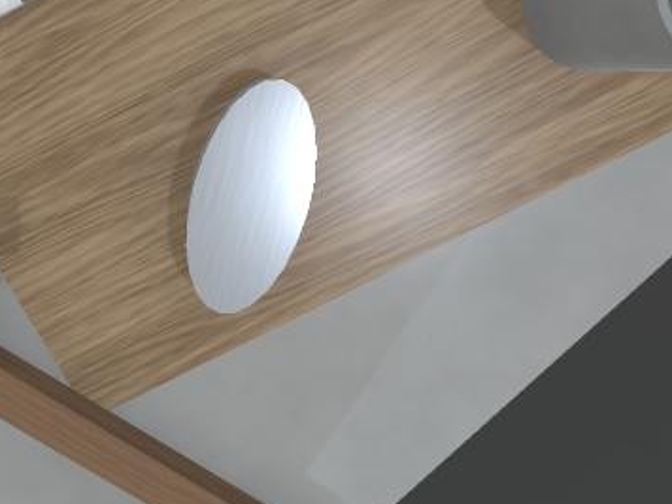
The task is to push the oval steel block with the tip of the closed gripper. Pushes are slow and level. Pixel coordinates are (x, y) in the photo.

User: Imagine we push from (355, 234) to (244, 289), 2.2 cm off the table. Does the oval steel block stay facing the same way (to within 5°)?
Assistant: No
